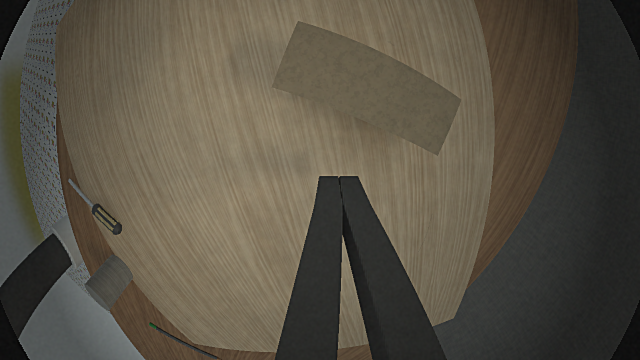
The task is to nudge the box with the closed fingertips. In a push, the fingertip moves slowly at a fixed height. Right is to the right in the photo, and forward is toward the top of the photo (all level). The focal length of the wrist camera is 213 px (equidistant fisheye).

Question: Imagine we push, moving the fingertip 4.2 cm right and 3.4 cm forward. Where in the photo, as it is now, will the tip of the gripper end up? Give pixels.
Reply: (425, 121)

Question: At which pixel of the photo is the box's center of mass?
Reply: (366, 89)

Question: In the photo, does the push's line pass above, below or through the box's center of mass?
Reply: Below it

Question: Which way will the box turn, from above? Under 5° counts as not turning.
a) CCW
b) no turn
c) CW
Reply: a
